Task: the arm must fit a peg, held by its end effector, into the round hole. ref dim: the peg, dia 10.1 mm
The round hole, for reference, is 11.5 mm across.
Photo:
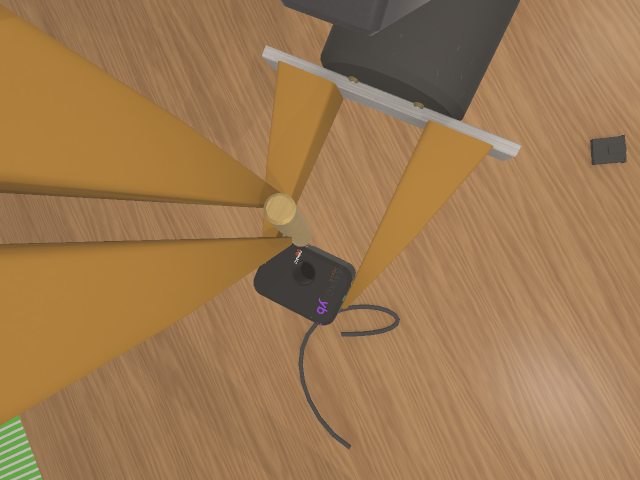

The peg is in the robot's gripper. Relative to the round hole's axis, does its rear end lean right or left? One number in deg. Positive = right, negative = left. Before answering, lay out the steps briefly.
Tip at (301, 236)
50 mm back along its center line: (284, 214)
If it were straight, that would be at (265, 239)
The difference has a component of 18.0 px right
At about 2.91 px/mm, that's 18.0 / 2.91 = 6.2 mm
Its rear end leans asin(6.2 / 50) = 7° that way, so its tip points left
Final answer: 7
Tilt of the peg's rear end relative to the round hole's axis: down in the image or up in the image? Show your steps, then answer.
Tip at (301, 236)
50 mm back along its center line: (284, 214)
If it were straight, that would be at (265, 239)
The difference has a component of 24.4 px up in the image
At about 3.03 px/mm, that's 24.4 / 3.03 = 8.1 mm
Its rear end leans asin(8.1 / 50) = 9° that way, so its tip points down in the image
Final answer: Up
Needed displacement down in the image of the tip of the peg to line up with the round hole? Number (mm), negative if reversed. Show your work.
Tip at (301, 236), round hole at (303, 273)
Gap along the axis ≈ 16.5 mm
Pushed straight in, it lands at (308, 235)
Its miss has a component of 37.8 px up in the image
Scale that way ≈ 1.96 px/mm
Offset = 37.8 / 1.96 = 19.3 mm
Final answer: 19.3
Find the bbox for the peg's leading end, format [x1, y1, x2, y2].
[292, 227, 309, 244]
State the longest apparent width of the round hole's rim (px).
22 px
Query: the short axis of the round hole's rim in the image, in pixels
22 px
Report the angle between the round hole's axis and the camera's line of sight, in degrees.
15 degrees
